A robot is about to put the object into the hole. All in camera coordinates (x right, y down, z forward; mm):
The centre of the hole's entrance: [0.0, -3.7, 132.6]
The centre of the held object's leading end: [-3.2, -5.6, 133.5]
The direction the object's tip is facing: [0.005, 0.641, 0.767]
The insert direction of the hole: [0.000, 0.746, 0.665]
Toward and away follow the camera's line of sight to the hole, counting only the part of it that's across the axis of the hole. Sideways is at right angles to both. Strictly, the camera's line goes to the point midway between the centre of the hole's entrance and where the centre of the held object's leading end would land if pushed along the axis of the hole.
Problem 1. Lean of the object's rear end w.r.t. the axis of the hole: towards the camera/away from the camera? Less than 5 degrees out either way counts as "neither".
towards

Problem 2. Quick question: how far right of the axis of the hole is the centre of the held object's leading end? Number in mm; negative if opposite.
-3.2

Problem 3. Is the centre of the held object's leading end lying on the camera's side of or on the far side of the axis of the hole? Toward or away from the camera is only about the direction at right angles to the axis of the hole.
far side
